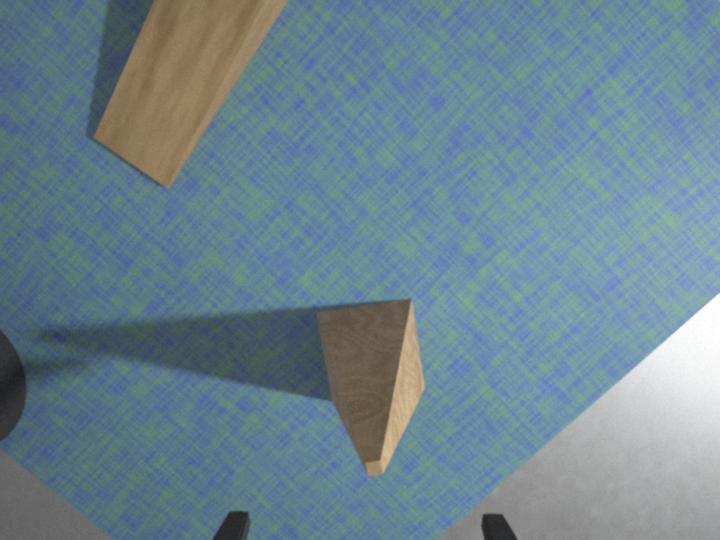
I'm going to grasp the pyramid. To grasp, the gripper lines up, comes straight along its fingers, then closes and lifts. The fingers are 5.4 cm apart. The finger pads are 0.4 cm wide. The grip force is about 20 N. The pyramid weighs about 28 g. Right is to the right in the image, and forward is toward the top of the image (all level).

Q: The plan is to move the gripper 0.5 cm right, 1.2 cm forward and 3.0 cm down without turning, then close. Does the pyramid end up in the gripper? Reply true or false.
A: true

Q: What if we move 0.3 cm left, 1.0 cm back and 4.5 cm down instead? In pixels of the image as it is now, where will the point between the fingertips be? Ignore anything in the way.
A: [356, 452]

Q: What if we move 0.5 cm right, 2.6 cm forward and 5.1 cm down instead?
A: [380, 340]

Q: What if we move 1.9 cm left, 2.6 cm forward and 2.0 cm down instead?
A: [293, 377]

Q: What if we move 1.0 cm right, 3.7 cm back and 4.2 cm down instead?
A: [394, 533]
